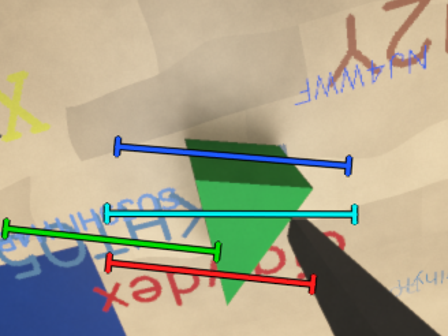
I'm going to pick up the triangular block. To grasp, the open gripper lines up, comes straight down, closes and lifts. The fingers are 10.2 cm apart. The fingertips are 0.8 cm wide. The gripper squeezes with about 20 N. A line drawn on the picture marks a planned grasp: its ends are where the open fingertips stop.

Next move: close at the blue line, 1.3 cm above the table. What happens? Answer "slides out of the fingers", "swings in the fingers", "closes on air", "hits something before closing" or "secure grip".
secure grip
